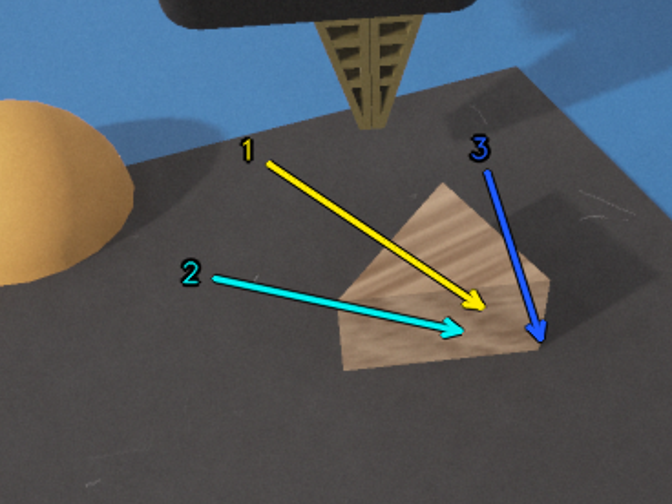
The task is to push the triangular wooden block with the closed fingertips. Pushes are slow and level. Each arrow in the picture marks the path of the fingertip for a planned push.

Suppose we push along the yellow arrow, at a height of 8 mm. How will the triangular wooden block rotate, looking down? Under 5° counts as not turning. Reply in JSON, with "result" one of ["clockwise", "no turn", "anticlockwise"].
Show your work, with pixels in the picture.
The push goes from [269, 164] to [481, 306].
In the picture, it goes mostly right.
The center of mass is at [442, 287]. Projected to the push's height, it's at [442, 292].
The push's line passes above the center of mass.
Pushing right, above the center of mass, turns it clockwise.
Answer: {"result": "clockwise"}
